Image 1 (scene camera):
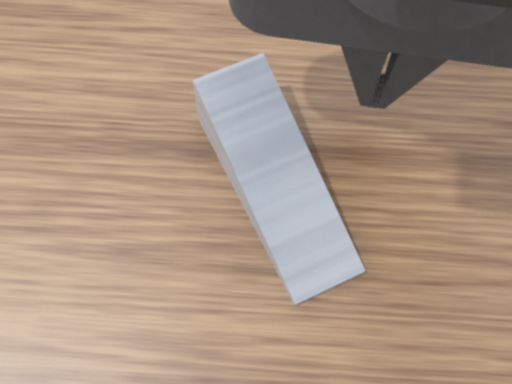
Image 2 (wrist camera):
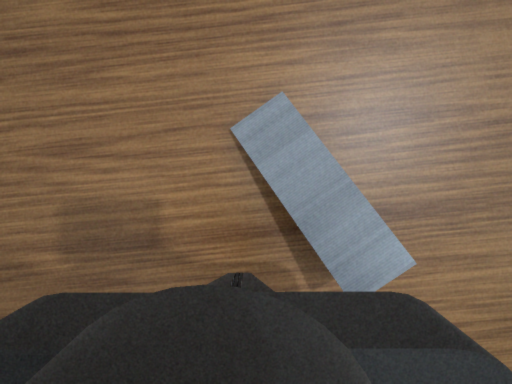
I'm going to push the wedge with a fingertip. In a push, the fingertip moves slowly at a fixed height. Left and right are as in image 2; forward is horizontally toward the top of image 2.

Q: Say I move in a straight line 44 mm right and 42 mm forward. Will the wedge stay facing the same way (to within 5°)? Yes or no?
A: No
